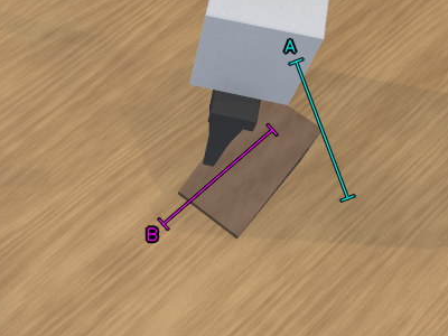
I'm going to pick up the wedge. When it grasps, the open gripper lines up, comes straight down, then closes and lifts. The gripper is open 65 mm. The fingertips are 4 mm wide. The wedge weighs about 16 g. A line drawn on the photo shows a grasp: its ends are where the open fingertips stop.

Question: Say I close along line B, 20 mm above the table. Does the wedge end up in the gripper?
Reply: No.
